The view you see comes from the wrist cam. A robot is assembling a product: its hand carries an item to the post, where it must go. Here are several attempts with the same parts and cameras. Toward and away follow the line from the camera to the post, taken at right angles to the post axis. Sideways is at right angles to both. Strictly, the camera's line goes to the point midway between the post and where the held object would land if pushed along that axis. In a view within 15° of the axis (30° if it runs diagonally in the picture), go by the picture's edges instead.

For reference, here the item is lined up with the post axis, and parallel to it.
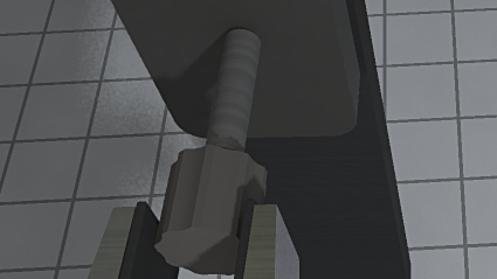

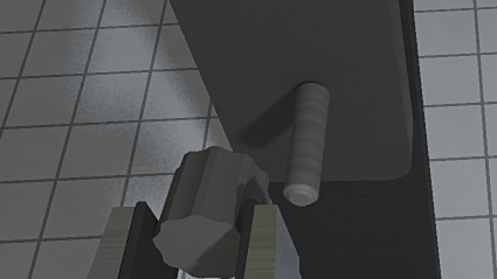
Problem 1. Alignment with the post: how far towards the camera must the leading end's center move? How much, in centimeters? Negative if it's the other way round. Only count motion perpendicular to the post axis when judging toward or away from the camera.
-0.68
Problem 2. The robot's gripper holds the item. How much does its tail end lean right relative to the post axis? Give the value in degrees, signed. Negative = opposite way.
-3
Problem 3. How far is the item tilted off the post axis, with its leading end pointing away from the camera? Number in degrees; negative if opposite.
8

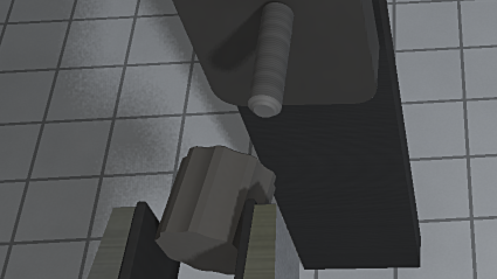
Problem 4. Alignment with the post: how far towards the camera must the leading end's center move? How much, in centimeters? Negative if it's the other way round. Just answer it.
-1.08
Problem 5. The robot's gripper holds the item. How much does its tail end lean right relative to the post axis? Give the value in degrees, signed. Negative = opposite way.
-7
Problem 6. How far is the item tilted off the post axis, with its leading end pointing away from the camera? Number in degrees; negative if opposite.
-7

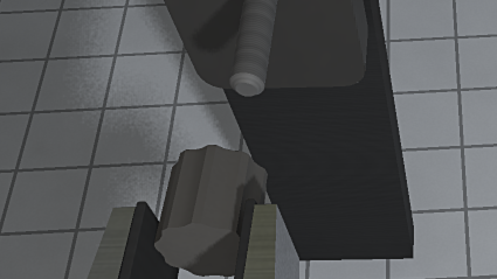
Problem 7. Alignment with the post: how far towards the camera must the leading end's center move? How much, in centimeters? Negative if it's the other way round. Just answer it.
-0.42
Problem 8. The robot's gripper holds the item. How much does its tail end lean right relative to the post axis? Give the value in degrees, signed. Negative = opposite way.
-1
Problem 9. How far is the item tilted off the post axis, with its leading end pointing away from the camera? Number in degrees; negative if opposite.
4

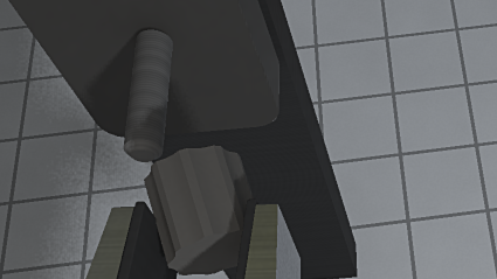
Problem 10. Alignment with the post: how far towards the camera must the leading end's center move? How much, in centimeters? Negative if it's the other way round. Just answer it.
-0.77
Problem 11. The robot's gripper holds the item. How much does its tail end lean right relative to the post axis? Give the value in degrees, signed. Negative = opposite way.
18
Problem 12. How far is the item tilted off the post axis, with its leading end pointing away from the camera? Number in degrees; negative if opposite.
-2

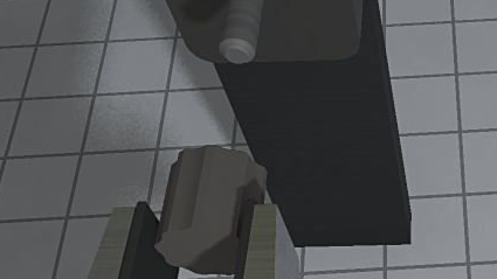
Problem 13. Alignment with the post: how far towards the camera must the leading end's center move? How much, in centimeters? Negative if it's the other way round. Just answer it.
0.23
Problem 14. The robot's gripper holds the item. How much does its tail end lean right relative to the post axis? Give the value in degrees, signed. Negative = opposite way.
0
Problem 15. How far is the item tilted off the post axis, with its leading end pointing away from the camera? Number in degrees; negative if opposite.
0
